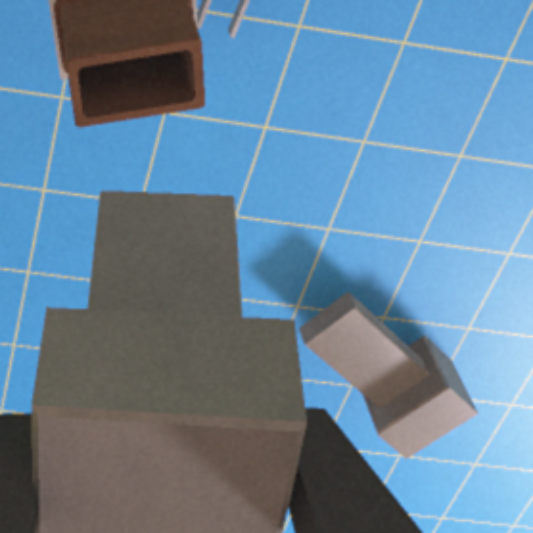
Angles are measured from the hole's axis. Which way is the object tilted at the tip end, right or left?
Right
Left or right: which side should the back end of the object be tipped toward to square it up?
Right
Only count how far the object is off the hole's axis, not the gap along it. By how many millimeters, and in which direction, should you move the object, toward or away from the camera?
2.3 mm away from the camera
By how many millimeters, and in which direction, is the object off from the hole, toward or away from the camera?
2.3 mm toward the camera
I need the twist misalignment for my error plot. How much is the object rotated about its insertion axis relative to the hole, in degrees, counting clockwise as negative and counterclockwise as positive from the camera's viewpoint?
-8°
